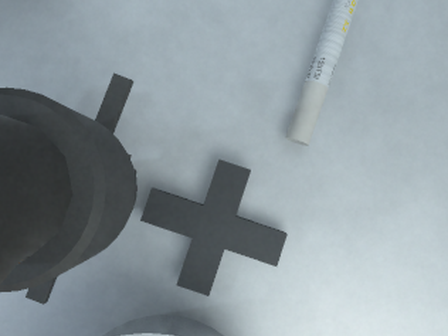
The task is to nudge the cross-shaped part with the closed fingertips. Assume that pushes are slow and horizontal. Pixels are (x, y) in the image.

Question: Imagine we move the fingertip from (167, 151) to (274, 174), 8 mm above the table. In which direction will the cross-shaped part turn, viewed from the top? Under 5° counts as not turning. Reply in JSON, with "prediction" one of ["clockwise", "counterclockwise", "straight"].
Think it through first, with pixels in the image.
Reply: In the image, it goes mostly right.
The center of mass is at (214, 226).
The push's line passes above the center of mass.
Pushing right, above the center of mass, turns it clockwise.
Answer: {"prediction": "clockwise"}
